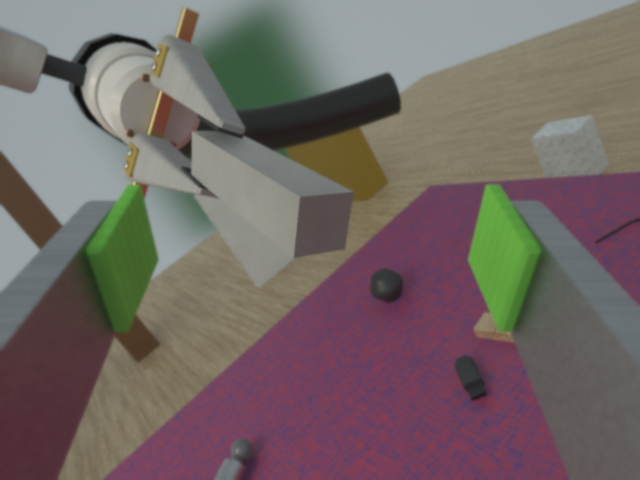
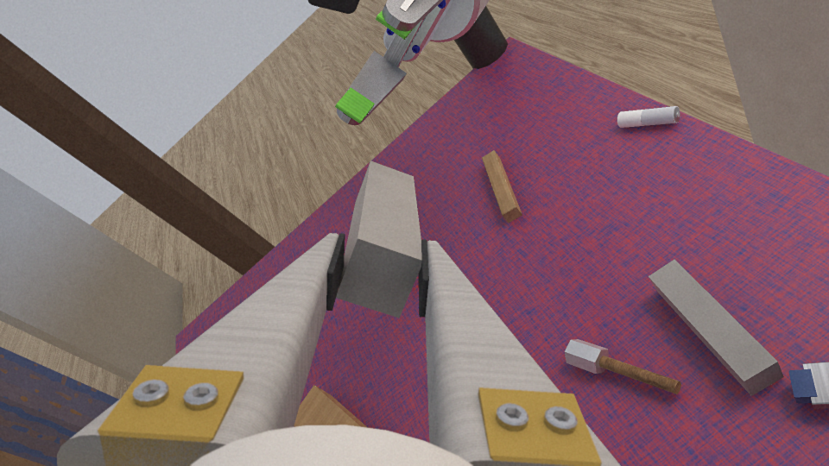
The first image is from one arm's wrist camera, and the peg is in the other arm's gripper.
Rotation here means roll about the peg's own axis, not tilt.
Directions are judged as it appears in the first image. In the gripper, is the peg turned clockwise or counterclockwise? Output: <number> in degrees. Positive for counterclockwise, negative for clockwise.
17
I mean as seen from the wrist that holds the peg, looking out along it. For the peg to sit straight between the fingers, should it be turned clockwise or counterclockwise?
counterclockwise
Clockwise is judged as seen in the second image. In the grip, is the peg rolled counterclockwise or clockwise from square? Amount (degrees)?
17° clockwise
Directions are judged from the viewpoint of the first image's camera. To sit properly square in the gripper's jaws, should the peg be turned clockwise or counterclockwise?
clockwise
